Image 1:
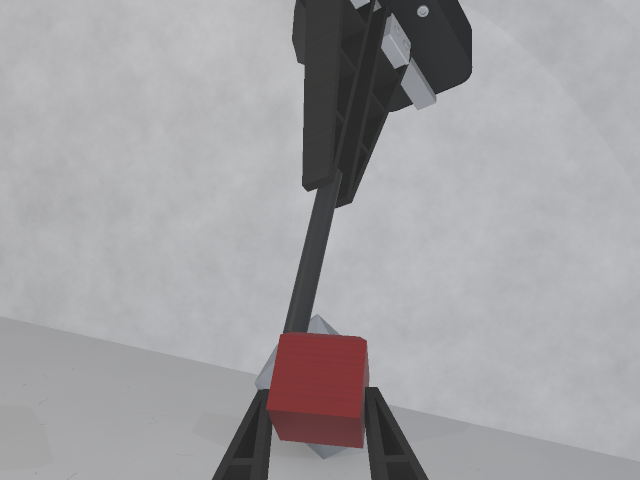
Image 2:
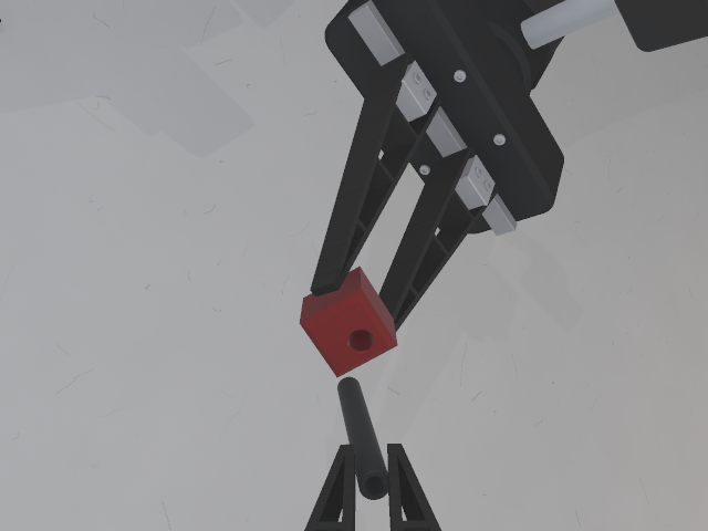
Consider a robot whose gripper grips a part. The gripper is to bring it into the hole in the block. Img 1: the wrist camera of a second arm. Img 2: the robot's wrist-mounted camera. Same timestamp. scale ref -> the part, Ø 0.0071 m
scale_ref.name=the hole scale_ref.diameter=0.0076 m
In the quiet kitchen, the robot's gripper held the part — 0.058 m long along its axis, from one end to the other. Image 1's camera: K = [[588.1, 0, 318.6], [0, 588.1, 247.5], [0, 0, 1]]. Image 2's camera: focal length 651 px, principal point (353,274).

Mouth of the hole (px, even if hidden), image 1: (316,344)
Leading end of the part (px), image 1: (294,335)
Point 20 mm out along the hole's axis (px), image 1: (325,283)
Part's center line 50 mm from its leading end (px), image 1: (327,192)
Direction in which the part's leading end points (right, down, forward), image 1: [-0.20, 0.88, -0.43]
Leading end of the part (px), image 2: (348,387)
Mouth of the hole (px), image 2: (360,341)
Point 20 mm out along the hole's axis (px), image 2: (362,373)
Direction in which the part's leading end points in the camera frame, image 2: [-0.10, -0.20, 0.97]
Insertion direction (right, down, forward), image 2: [-0.01, -0.35, 0.94]
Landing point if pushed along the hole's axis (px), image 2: (348,375)
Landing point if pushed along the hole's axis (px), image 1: (290,357)
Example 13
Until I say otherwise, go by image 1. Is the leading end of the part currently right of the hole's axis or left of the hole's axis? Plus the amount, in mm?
Left, 6.5 mm
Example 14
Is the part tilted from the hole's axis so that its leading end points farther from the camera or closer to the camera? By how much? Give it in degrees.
Farther, 10°
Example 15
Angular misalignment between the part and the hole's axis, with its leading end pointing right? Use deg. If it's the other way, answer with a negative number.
-3
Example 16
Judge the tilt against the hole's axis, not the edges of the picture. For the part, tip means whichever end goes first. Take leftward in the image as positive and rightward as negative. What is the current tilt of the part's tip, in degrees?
3°
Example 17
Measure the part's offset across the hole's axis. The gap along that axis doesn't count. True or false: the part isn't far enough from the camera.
False
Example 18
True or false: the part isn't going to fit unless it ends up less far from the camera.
True
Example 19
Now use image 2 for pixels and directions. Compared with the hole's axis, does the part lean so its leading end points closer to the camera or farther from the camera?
Farther
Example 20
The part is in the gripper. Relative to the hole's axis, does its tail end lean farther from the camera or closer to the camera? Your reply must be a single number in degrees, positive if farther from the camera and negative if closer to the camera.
-9
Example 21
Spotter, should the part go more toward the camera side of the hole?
Yes
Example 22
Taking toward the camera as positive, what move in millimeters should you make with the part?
12.1 mm
